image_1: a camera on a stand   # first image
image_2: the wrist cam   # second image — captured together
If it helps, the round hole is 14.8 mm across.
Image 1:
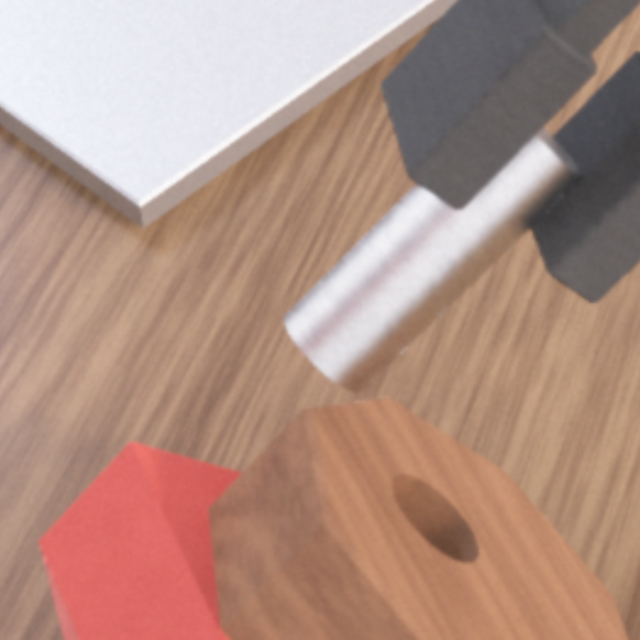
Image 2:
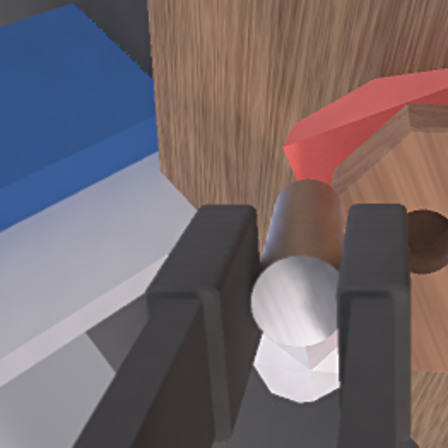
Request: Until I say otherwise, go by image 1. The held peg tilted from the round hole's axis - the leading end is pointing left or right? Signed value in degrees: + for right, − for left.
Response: -2
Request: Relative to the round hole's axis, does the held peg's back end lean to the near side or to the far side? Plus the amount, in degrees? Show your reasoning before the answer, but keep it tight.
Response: If it were straight, the held peg would be seen about 69° from end-on
It's seen about 75° from end-on
Its back end leans 75 - 69 = 6° to the far side, so its leading end points to the near side
So: far side, 6°
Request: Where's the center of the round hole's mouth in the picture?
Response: (435, 518)
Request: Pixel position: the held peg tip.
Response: (323, 353)
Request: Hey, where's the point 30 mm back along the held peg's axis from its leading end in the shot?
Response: (496, 184)
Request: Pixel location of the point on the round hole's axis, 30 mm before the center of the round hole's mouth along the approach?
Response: (598, 358)
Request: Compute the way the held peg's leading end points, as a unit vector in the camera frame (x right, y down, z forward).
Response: [-0.71, 0.68, 0.21]
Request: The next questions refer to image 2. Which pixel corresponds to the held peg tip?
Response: (308, 212)
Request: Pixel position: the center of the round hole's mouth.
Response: (422, 242)
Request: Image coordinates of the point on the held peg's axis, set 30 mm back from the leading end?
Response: (302, 276)
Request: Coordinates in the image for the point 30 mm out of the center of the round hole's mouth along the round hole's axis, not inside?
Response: (432, 323)
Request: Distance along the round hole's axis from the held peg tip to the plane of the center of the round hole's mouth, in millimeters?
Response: 6.9 mm
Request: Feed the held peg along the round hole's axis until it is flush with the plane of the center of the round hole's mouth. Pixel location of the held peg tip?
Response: (312, 198)
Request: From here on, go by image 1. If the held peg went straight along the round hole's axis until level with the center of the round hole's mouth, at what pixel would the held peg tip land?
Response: (288, 390)
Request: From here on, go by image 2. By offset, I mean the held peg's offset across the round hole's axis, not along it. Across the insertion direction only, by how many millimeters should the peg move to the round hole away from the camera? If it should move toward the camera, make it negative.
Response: +8.3 mm
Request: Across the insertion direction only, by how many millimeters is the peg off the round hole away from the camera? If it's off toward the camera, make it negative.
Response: -8.3 mm
